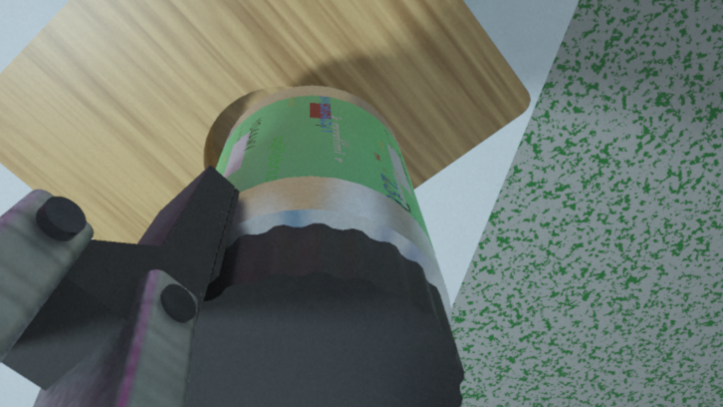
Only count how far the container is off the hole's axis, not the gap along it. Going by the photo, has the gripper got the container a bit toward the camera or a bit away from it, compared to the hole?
A bit toward the camera, 9 mm.
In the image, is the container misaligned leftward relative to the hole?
No
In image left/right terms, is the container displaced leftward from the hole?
No
